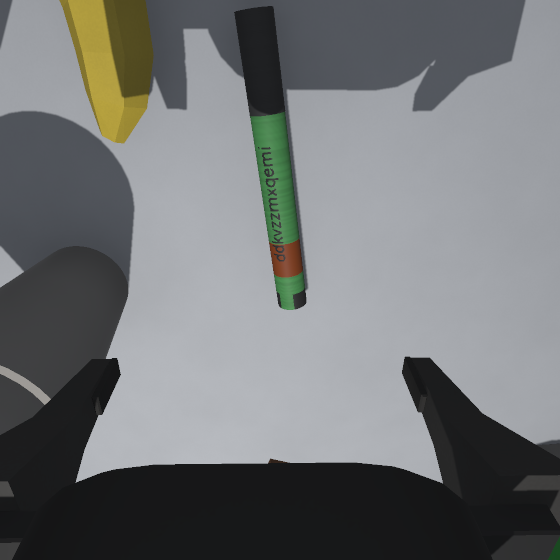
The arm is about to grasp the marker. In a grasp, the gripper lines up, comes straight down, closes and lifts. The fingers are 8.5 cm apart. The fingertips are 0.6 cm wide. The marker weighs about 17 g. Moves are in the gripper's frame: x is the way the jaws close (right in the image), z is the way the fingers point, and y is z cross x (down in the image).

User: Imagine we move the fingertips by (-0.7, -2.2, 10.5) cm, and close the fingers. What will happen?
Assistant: It's held firmly, and lifts cleanly.
